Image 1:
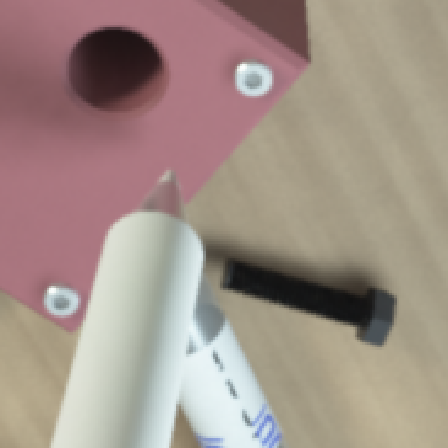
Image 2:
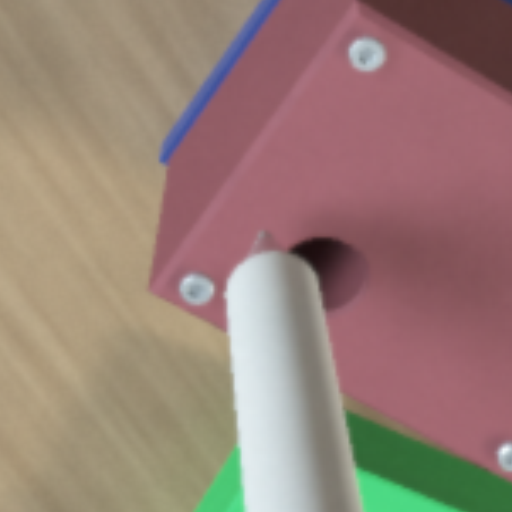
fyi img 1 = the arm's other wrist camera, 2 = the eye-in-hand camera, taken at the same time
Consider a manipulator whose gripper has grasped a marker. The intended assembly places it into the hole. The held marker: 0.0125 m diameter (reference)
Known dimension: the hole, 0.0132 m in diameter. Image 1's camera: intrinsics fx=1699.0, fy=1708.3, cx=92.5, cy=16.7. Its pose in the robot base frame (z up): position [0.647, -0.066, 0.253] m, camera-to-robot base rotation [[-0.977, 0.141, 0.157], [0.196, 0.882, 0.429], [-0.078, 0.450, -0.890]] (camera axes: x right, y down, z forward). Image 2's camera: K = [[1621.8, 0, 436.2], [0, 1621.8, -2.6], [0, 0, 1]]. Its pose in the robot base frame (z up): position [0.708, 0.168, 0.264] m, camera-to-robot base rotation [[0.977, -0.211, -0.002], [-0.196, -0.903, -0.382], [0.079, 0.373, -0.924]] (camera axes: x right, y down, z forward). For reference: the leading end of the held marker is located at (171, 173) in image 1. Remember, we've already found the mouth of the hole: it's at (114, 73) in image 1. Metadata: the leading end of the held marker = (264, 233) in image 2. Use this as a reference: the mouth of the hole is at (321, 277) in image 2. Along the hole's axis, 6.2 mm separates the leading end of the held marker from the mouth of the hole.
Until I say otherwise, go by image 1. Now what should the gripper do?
Tilt the marker's tail end 5° right and 3° toward the camera, pivoting on its leading end. Shift the marker 8.9 mm left and 11.0 mm toward the camera. Then guide it straight in.
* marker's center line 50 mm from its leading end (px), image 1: (113, 433)
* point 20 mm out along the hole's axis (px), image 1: (104, 150)
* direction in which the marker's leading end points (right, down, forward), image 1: [0.17, -0.49, 0.86]
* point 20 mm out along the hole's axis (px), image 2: (323, 353)
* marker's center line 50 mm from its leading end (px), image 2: (292, 431)
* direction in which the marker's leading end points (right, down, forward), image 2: [-0.17, -0.32, 0.93]
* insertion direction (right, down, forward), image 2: [-0.08, -0.37, 0.92]
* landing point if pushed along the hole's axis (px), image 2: (264, 212)
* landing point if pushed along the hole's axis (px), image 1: (172, 149)
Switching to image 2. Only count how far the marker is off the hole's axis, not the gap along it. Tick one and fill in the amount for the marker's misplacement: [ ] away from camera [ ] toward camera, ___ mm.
Toward camera, 11.3 mm
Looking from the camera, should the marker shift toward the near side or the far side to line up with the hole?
Far side
